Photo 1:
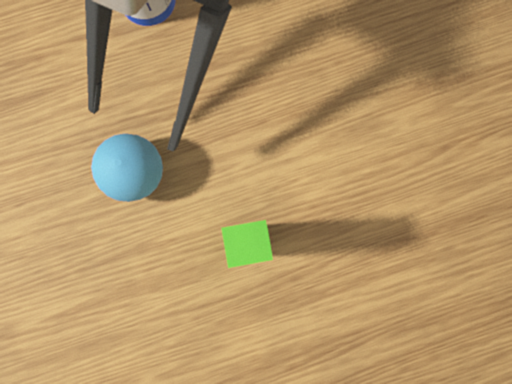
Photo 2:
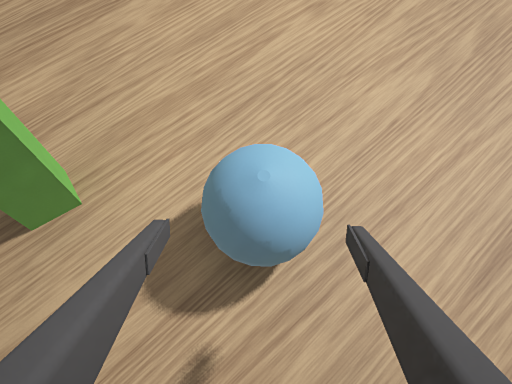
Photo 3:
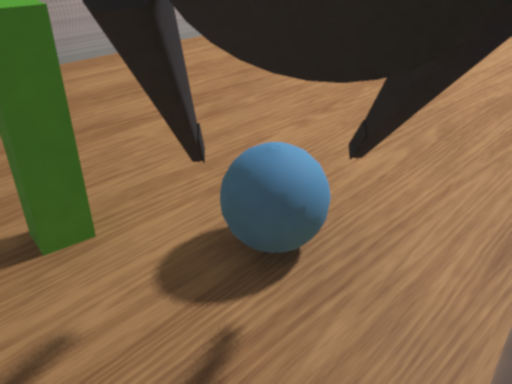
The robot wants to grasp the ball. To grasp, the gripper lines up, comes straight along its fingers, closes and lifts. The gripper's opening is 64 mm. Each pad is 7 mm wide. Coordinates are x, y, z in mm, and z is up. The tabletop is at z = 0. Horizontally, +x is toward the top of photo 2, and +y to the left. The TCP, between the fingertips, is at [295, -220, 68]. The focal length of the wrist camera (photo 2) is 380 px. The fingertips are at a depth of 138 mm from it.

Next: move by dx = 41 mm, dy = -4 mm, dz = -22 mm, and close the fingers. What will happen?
It slips out of the fingers as they lift.

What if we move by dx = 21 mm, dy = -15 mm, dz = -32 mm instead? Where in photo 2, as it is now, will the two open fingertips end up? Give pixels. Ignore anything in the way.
[221, 210] and [359, 214]

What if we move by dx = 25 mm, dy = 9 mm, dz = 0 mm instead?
[153, 168] and [316, 173]

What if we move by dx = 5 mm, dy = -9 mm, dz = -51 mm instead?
[208, 255] and [339, 259]

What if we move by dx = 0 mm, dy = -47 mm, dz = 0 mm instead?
[298, 227] and [474, 233]
